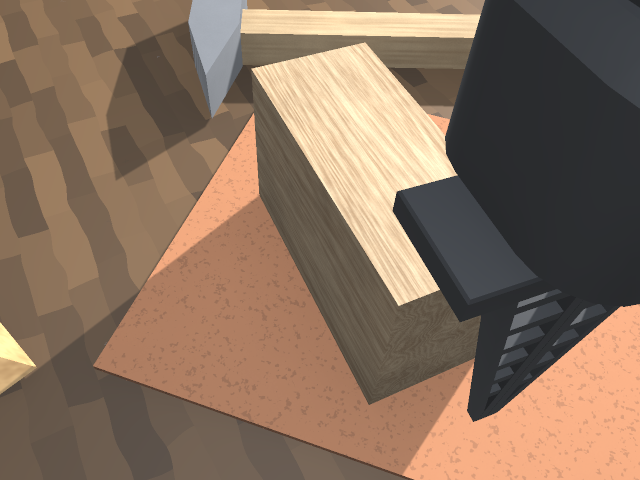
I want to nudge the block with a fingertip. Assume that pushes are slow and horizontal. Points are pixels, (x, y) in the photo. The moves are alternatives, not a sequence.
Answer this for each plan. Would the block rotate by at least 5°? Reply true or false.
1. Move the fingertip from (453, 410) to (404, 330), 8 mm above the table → false
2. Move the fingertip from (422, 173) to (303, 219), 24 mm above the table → true
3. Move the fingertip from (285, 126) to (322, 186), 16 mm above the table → false
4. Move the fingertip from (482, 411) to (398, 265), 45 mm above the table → false
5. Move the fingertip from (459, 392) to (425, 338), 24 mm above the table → false
